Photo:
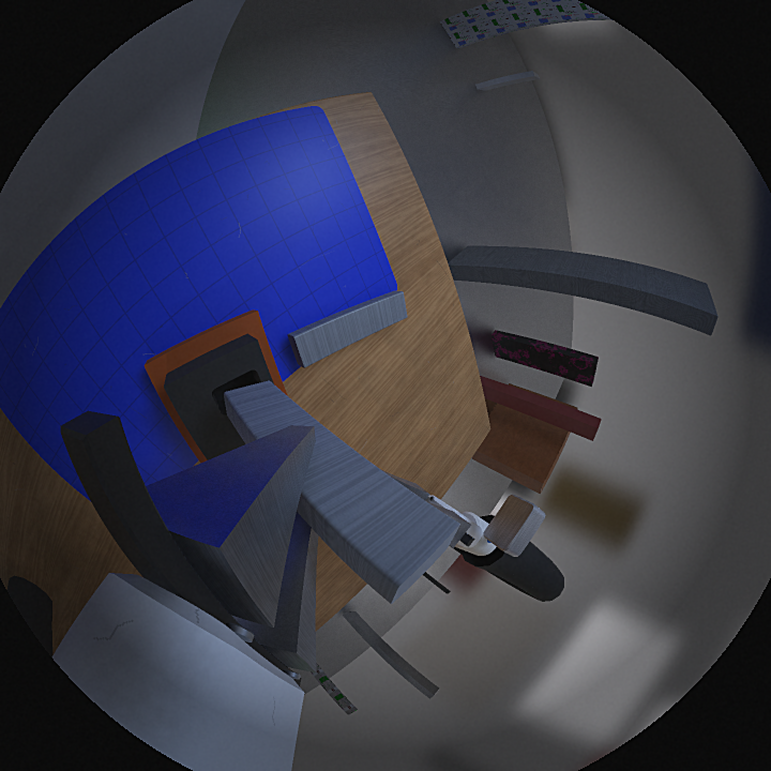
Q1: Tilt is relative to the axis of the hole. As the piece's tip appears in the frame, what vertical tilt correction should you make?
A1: Tip tilted down
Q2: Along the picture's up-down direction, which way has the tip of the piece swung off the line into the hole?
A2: Upward
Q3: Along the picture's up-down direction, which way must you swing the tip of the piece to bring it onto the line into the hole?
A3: Downward
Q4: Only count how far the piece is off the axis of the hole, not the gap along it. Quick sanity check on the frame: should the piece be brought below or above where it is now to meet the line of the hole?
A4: Below
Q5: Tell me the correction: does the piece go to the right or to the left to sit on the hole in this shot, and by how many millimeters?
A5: To the left, 2 millimeters
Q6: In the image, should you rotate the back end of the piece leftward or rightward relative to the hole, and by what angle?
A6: Leftward, 6°
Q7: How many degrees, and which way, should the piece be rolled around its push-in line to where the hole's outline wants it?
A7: 16° counterclockwise.
